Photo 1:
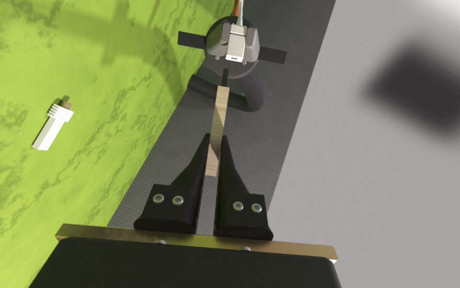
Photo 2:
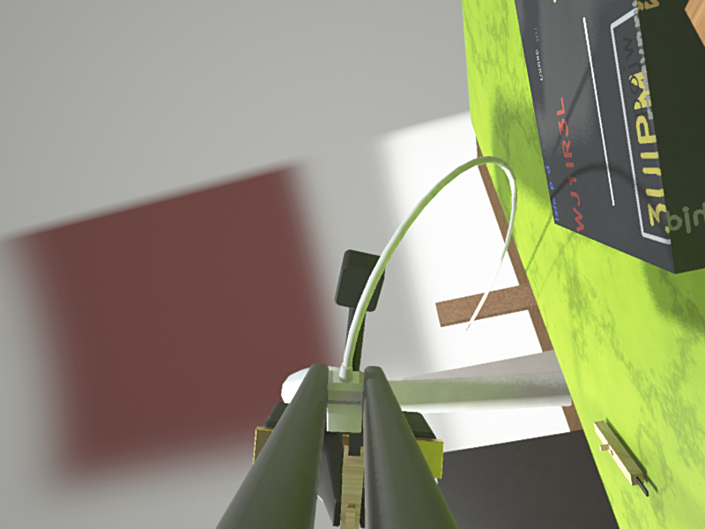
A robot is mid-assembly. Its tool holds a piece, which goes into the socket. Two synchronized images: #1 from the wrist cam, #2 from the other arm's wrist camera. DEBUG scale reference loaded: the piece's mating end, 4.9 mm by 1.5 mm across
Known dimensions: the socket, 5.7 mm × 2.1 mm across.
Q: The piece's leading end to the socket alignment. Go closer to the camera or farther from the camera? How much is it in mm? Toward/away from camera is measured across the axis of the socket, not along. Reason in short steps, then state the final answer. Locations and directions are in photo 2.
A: Photo 2: tip at (355, 432), socket at (344, 421)
Photo 1: tip at (226, 68), socket at (234, 58)
Let g be the gap along the axis, d the offset away from photo 2's camera, and s the offset to the right in photo 2
s ≈ 4.5 mm
In photo 2 it looks 3.7 mm out along the axis: 0.61 g - 0.8 d + 0.02 s = 3.7
In photo 1 it looks 7.9 mm out along the axis: 0.93 g - 0.38 d - 0.01 s = 7.9
Solving: g = 9.7 mm, d = 2.9 mm
Answer: Closer, 2.9 mm
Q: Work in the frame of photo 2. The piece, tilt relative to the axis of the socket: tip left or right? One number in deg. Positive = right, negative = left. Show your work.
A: Tip at (355, 432)
50 mm back along its center line: (351, 502)
If it were straight, that would be at (351, 502)
The difference has a component of 0.0 px right
At about 2.26 px/mm, that's 0.0 / 2.26 = 0.0 mm
Its back end leans asin(0.0 / 50) = 0° that way
Answer: 0
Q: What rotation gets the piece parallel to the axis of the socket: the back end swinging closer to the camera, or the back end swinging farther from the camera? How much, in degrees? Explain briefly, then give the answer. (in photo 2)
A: Tip at (355, 432)
50 mm back along its center line: (351, 502)
If it were straight, that would be at (351, 502)
The difference has a component of 0.0 px closer to the camera
At about 2.19 px/mm, that's 0.0 / 2.19 = 0.0 mm
Its back end leans asin(0.0 / 50) = 0° that way
Answer: 0°
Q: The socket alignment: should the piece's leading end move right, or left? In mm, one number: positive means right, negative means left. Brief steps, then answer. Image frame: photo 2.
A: Tip at (355, 432), socket at (344, 421)
Gap along the axis ≈ 9.7 mm
Pushed straight in, it lands at (356, 416)
Its miss has a component of 12.0 px right
Scale that way ≈ 2.68 px/mm
Offset = 12.0 / 2.68 = 4.5 mm
Answer: -4.5
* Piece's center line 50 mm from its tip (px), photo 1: (216, 135)
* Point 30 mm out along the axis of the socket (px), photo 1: (228, 97)
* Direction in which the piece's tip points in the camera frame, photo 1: [0.15, -0.99, 0.00]
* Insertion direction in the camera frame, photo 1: [0.15, -0.99, 0.00]
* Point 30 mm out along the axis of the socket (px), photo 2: (342, 468)
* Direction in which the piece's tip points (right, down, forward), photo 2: [0.04, -0.82, -0.57]
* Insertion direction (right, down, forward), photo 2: [0.04, -0.82, -0.57]
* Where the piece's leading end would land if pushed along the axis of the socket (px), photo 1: (228, 55)
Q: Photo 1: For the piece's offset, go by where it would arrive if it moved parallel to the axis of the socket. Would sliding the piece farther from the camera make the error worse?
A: No
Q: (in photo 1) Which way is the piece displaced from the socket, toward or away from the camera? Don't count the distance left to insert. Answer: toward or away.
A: toward
